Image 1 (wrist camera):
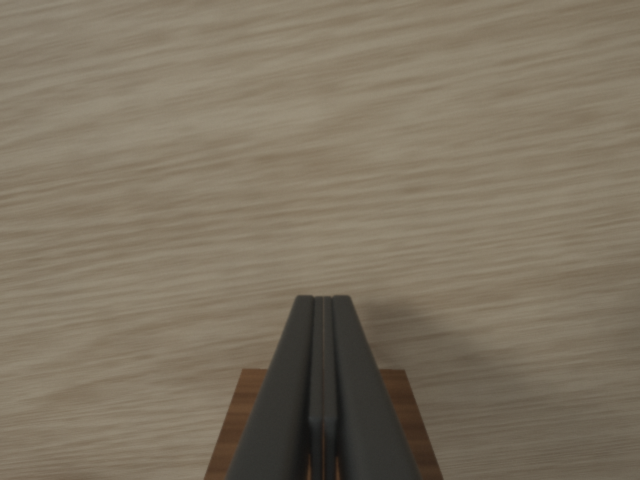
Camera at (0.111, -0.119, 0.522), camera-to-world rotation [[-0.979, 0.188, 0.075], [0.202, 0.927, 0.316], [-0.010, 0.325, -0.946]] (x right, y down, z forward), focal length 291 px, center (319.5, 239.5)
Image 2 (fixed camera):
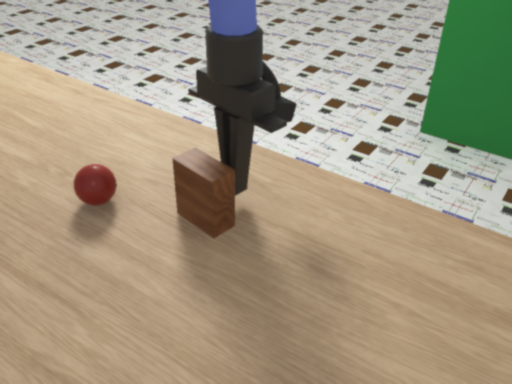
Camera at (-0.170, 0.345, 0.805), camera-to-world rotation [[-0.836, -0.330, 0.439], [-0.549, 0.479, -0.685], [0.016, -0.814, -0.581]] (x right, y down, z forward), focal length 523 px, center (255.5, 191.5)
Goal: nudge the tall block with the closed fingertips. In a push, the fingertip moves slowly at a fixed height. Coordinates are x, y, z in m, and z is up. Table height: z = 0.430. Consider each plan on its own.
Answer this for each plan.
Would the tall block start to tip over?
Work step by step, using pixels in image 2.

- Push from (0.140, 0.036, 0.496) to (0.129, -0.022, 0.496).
Center of mass: (204, 192)
Path: (162, 192) to (206, 170)
The push is 0.066 m up, and the edge of the base is 0.016 m past the center of mass.
Tipping takes table friction over about 0.2, and most tables have more.
Answer: Yes.

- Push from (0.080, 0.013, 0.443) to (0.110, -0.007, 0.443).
Center of mass: (204, 192)
Path: (225, 242) to (213, 222)
The push is 0.013 m up, and the edge of the base is 0.035 m past the center of mass.
Tipping takes table friction over about 2.7, and most tables have less.
Answer: No.

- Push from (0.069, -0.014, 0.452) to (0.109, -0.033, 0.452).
Center of mass: (204, 192)
Path: (247, 226) to (228, 204)
The push is 0.022 m up, and the edge of the base is 0.033 m past the center of mass.
Tipping takes table friction over about 1.5, and most tables have less.
Answer: No.

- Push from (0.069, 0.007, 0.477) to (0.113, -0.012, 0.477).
Center of mass: (204, 192)
Path: (236, 218) to (212, 195)
The push is 0.047 m up, and the edge of the base is 0.033 m past the center of mass.
Tipping takes table friction over about 0.7, and most tables have less.
Answer: No.

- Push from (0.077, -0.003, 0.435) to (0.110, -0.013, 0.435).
Center of mass: (204, 192)
Path: (235, 240) to (217, 225)
The push is 0.005 m up, and the edge of the base is 0.033 m past the center of mass.
Tipping takes table friction over about 6.6, and most tables have less.
Answer: No.
